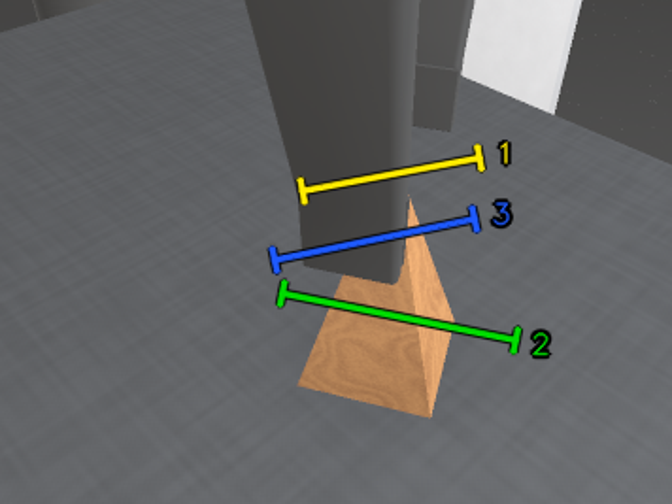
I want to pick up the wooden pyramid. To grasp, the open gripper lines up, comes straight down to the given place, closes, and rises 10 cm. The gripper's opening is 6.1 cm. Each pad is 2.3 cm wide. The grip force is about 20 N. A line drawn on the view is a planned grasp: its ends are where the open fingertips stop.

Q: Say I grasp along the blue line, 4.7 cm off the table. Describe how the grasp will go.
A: It's held firmly, and lifts cleanly.
